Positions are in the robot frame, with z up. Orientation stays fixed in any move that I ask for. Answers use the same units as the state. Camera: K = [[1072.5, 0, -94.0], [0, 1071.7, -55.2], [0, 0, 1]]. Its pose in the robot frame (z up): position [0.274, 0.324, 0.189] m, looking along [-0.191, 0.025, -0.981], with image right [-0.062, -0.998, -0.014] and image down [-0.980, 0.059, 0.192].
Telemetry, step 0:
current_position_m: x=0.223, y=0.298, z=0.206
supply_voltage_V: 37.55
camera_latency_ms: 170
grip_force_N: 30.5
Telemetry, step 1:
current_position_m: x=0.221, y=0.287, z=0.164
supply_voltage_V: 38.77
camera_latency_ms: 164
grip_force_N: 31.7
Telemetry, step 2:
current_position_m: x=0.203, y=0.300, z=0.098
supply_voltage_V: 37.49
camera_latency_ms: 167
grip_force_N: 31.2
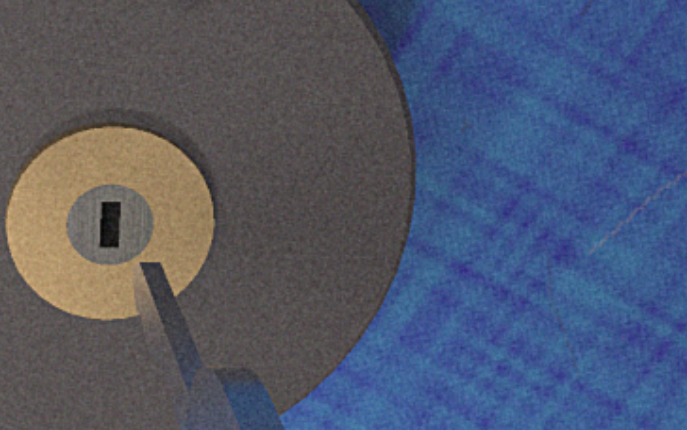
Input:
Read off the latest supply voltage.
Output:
37.49 V
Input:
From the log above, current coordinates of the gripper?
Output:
x=0.203, y=0.300, z=0.098
